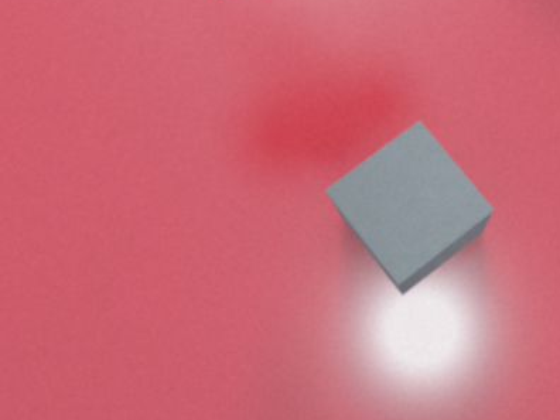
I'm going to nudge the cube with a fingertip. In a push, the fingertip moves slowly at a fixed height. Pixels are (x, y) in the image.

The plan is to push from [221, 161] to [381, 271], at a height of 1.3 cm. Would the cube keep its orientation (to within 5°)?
No
